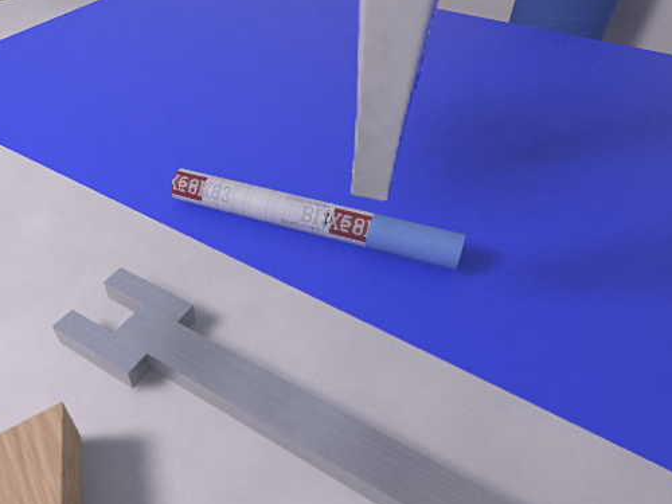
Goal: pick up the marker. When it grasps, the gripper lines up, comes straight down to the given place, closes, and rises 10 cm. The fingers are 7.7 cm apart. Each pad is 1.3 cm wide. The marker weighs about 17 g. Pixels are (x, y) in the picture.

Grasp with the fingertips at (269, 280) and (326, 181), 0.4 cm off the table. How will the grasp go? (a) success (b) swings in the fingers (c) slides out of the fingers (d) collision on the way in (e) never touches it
a
